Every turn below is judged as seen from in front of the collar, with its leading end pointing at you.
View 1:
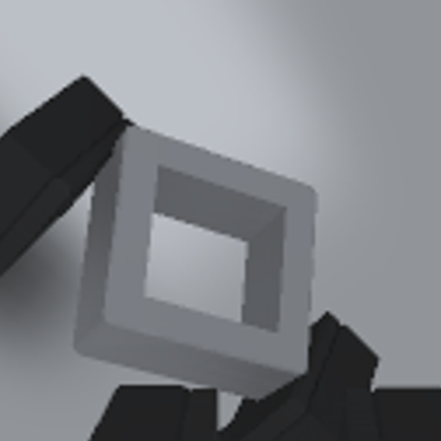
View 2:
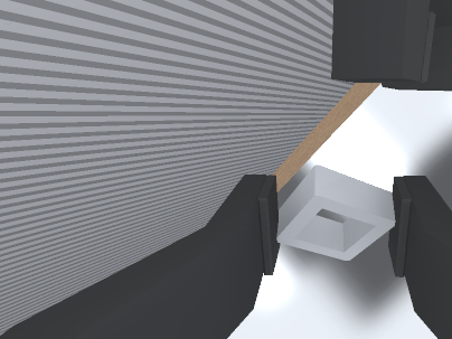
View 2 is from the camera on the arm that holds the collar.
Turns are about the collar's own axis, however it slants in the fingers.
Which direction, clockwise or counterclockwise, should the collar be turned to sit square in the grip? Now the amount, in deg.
Clockwise, 30°
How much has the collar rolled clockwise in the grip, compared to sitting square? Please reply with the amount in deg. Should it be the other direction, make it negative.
-30
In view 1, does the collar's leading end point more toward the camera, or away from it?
Toward
